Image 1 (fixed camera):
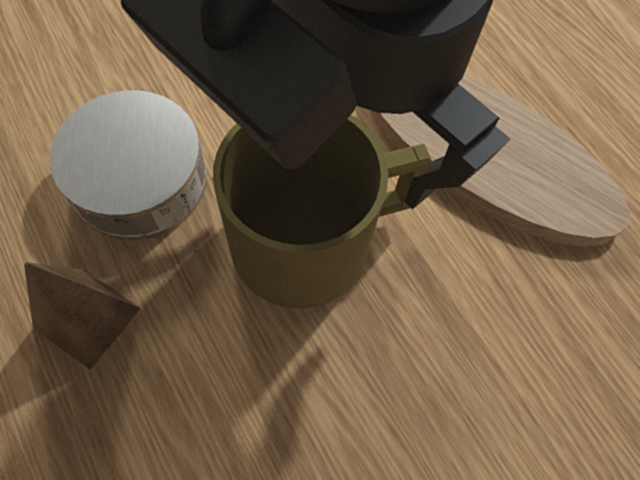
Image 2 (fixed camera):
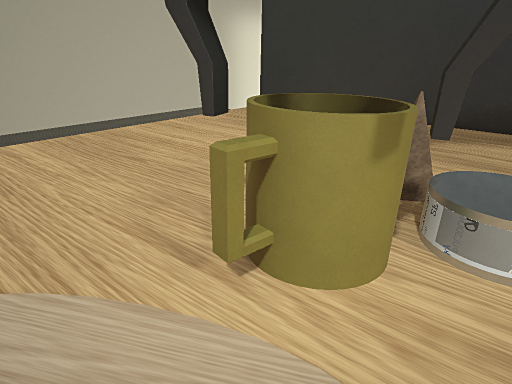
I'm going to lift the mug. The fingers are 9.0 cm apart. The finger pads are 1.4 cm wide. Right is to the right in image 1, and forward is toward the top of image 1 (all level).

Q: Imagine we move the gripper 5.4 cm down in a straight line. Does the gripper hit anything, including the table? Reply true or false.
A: false
